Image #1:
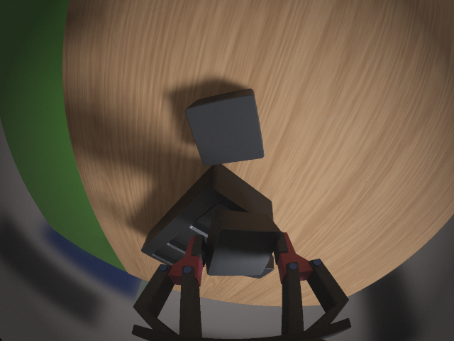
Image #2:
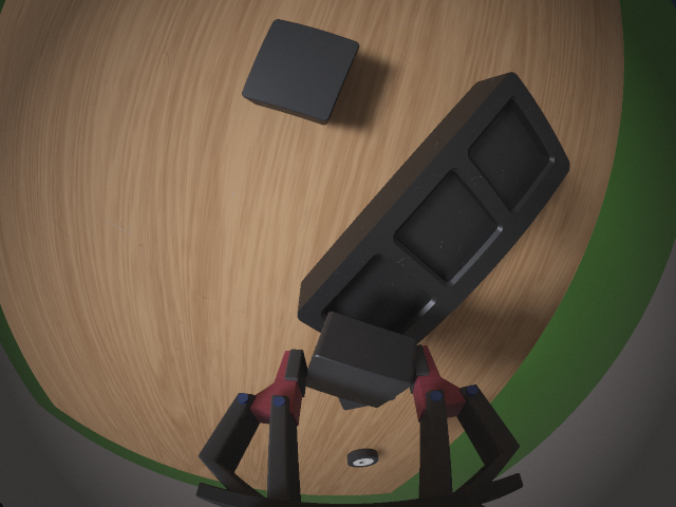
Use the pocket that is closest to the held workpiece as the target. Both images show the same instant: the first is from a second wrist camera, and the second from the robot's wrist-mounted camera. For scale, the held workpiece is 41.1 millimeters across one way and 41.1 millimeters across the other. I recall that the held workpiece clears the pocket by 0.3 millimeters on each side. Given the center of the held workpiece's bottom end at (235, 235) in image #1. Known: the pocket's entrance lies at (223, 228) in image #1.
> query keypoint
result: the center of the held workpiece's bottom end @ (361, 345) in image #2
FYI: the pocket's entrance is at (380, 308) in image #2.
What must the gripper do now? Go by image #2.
Tilt the held workpiece's back end 22 deg right and 13 deg towards the camera, pivoting on its leading end. Twist it 24 deg clockwise, as seen from its back end. Shift the held workpiece 14.1 mm right and 8.8 mm towards the camera. Then push it straight in.
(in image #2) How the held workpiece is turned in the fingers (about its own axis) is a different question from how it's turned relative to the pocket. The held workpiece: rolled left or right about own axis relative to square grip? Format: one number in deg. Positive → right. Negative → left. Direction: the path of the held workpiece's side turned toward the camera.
18
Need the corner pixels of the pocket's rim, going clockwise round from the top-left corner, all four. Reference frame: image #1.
(190, 226), (218, 204), (258, 229), (227, 246)
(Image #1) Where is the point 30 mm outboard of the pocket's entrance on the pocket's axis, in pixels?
(218, 260)
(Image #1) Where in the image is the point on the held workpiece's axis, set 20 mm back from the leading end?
(243, 253)
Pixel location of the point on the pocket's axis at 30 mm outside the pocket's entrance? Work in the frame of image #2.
(394, 348)
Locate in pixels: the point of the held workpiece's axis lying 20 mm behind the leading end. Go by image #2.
(352, 382)
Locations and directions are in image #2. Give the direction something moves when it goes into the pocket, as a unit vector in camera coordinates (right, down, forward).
[-0.08, -0.38, 0.92]
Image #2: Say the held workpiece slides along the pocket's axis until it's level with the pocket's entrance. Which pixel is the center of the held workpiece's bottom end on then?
(357, 328)
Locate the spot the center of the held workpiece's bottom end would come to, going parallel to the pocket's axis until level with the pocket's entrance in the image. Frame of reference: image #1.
(237, 221)
